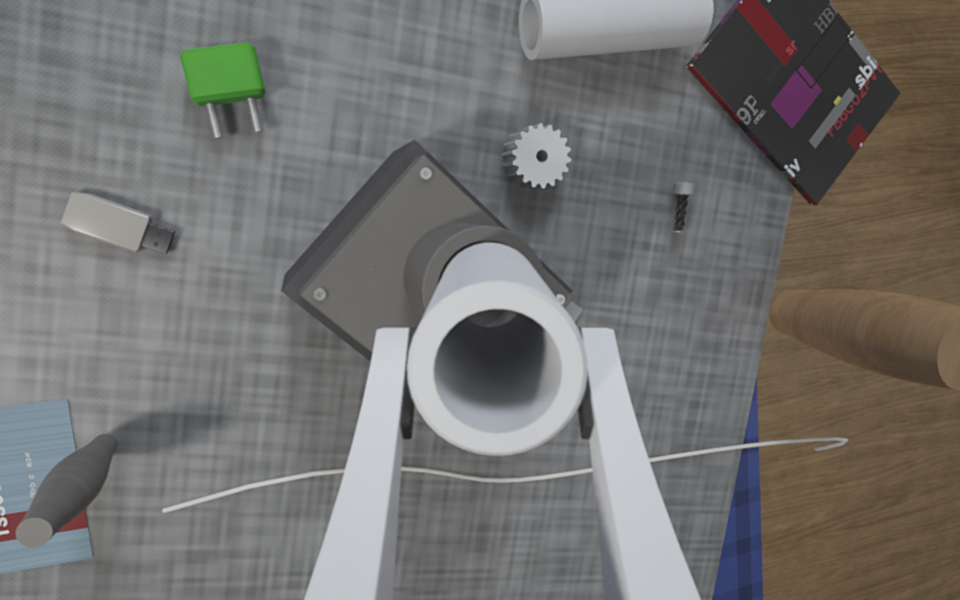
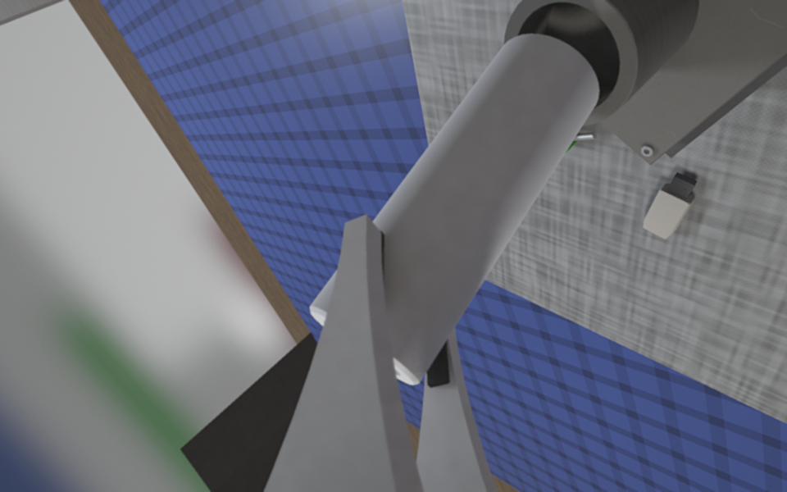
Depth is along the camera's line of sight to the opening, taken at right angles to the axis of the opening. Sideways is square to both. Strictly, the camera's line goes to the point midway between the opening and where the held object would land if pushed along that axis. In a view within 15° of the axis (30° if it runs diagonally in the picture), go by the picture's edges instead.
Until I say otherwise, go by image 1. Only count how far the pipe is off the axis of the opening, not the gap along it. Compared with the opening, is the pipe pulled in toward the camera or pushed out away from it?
Pulled in
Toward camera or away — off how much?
2 mm toward the camera.
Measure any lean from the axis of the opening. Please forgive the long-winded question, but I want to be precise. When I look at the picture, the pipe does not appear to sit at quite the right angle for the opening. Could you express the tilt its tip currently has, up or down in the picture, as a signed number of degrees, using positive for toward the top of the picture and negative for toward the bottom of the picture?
+7°
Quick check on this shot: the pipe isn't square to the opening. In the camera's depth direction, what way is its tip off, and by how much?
Away from the camera, 14°
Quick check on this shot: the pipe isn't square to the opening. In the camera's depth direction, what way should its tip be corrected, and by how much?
Toward the camera, 14°
